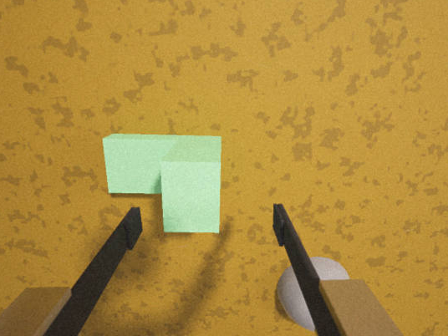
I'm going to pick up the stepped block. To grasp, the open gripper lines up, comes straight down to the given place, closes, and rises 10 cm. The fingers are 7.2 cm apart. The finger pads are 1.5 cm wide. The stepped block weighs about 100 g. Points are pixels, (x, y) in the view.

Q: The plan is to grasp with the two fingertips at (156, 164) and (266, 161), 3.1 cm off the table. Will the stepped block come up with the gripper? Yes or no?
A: Yes
